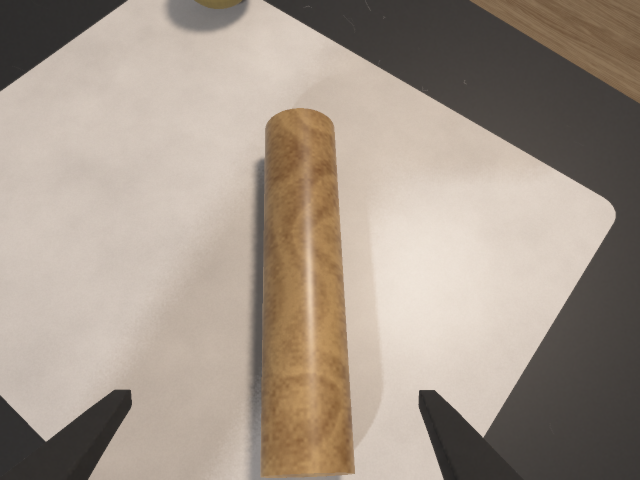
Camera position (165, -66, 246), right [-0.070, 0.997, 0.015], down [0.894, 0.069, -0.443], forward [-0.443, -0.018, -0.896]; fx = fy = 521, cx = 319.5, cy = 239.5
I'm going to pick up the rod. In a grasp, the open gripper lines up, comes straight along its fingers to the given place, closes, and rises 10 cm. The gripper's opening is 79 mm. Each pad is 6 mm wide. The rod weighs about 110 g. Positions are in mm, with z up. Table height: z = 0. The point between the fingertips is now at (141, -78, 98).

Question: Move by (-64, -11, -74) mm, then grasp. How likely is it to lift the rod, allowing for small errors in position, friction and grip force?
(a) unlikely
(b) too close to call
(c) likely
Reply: b
